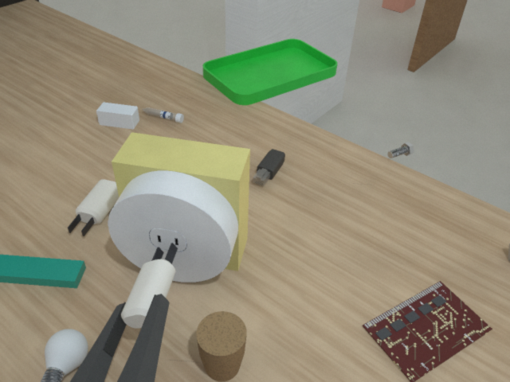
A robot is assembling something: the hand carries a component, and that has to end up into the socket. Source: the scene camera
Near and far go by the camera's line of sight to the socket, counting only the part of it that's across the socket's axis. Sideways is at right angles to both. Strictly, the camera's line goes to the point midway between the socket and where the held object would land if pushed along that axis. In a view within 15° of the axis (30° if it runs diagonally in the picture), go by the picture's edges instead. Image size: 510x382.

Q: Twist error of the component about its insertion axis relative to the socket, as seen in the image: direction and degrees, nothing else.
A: counterclockwise 32°
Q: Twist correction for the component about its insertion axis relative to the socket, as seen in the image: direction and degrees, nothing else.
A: clockwise 32°
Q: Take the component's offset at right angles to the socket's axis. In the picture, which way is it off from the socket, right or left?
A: right
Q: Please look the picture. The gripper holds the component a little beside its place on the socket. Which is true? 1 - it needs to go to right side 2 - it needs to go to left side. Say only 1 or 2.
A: 2
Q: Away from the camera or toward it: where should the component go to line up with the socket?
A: Toward it
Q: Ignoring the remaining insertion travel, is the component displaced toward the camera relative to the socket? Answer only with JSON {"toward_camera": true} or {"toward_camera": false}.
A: {"toward_camera": false}
